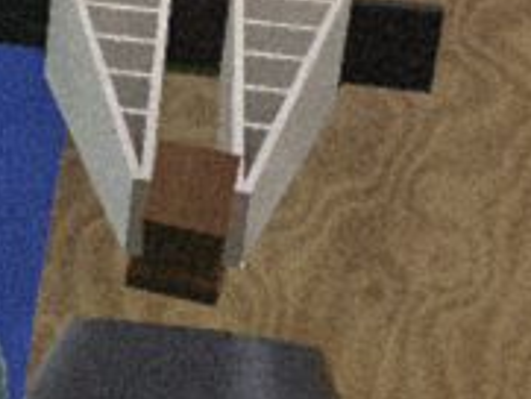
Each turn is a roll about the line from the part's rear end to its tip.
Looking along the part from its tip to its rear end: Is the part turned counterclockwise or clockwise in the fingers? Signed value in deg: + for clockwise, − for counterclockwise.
5.6
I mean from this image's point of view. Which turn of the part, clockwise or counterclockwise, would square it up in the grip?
Counterclockwise
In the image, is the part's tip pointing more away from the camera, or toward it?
Toward
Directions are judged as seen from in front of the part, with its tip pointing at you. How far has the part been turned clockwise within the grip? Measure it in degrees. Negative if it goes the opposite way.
5.6
